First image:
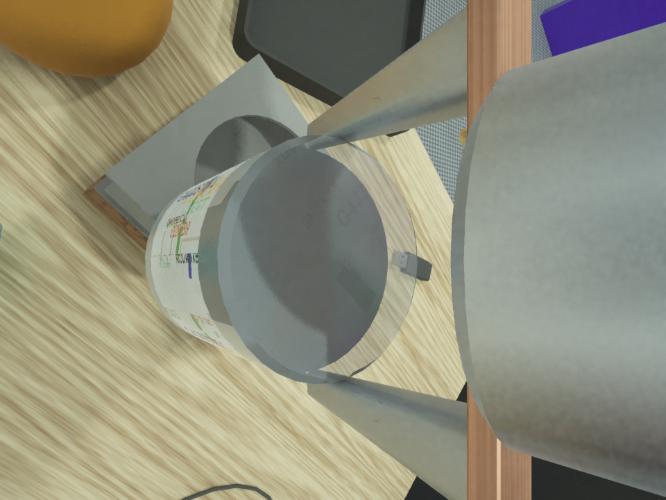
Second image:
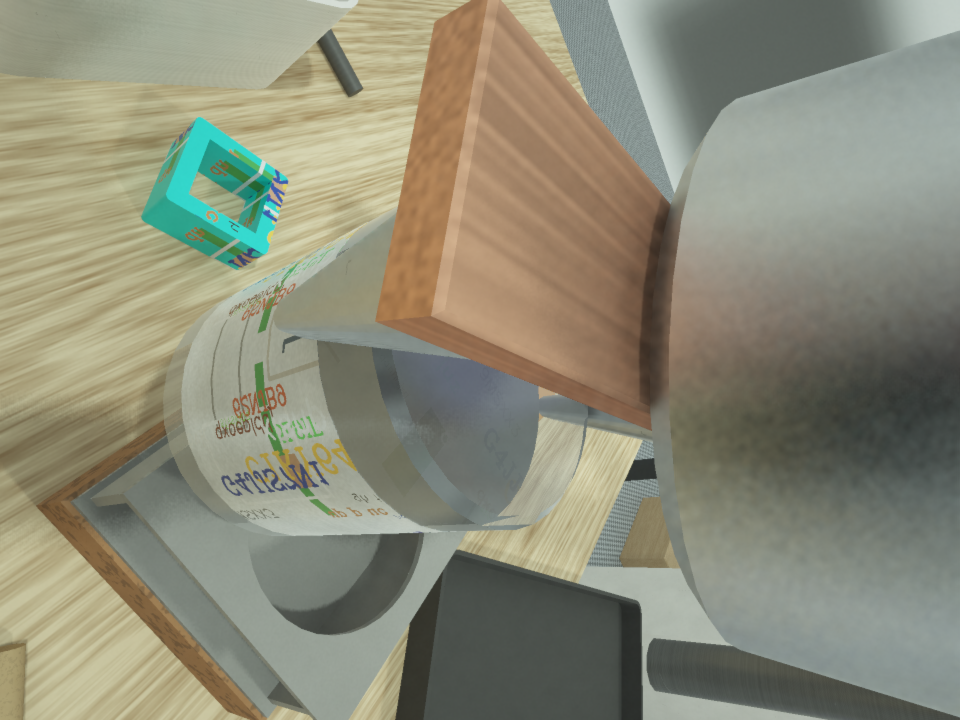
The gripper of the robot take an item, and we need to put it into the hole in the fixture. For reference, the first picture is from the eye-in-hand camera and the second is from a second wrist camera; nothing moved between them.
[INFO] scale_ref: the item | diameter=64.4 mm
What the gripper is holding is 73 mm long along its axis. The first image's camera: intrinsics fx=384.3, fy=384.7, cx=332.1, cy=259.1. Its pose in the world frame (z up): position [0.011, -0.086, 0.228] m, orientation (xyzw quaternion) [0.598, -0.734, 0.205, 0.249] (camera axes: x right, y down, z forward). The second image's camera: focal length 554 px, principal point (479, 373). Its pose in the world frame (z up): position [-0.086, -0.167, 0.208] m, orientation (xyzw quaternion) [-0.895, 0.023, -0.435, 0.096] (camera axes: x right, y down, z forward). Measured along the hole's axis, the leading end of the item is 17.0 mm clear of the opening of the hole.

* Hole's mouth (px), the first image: (265, 187)
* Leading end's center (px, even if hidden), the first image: (229, 261)
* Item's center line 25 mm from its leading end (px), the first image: (257, 260)
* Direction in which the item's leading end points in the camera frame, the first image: [-0.61, 0.01, 0.79]
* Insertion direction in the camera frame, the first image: [-0.61, 0.00, 0.79]
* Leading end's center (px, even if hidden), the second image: (288, 410)
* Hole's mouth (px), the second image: (349, 517)
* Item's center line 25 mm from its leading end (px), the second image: (348, 394)
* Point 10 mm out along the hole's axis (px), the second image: (370, 515)
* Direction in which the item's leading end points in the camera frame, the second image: [-0.78, 0.19, 0.60]
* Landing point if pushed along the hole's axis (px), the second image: (254, 419)
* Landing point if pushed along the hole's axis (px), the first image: (214, 261)

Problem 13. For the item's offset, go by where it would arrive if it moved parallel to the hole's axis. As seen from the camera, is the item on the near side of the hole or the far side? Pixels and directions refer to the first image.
near

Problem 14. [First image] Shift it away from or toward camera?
Away
